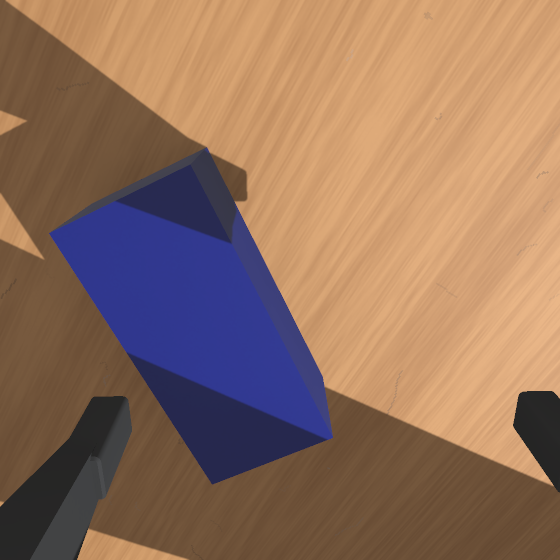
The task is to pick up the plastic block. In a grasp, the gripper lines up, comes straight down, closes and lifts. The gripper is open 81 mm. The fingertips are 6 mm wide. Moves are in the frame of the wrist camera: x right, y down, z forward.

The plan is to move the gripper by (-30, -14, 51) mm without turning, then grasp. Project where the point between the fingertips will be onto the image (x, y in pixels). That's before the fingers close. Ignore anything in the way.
(212, 324)

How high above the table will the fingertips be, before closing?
19 mm

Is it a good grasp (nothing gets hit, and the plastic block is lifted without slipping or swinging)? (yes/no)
yes

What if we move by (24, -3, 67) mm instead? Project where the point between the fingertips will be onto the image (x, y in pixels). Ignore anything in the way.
(378, 352)

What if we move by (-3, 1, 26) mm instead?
(304, 392)

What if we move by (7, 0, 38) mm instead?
(337, 378)

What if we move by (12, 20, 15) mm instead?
(369, 479)
